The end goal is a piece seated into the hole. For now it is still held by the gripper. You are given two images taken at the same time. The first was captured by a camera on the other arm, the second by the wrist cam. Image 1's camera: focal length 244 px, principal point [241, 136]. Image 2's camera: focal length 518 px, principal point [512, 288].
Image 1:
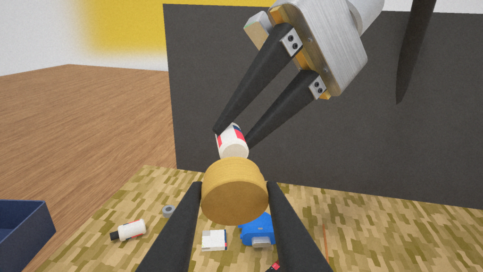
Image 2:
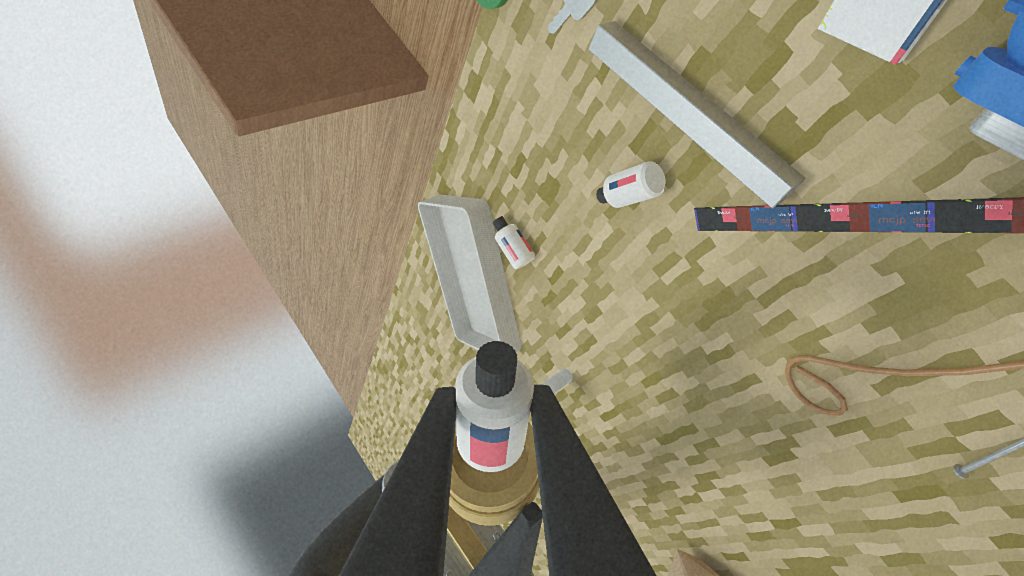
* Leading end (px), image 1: [234, 154]
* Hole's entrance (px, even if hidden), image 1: [232, 178]
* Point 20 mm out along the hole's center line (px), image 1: [230, 160]
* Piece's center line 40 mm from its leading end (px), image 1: [227, 132]
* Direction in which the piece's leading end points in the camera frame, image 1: [0.19, 0.46, -0.87]
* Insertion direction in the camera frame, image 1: [0.12, 0.56, -0.82]
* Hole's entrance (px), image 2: [490, 453]
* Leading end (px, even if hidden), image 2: [490, 442]
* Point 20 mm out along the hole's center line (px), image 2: [489, 434]
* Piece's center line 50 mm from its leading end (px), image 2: [496, 358]
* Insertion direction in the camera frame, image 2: [-0.02, 0.60, 0.80]
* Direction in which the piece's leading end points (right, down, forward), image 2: [-0.06, 0.69, 0.72]
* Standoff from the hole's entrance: 25 mm
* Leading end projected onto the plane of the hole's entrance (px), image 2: [491, 464]
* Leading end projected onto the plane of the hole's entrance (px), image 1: [237, 175]

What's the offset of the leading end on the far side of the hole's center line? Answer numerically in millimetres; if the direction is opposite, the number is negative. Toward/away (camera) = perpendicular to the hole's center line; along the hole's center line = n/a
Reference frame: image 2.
-5

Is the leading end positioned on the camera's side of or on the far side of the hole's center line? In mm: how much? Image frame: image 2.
Camera's side, 5 mm

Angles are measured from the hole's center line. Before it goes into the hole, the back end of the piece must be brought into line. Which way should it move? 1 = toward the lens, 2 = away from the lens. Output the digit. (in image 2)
1

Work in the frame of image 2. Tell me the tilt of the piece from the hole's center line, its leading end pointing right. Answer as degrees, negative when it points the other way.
-3

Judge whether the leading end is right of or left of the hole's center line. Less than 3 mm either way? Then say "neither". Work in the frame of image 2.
neither
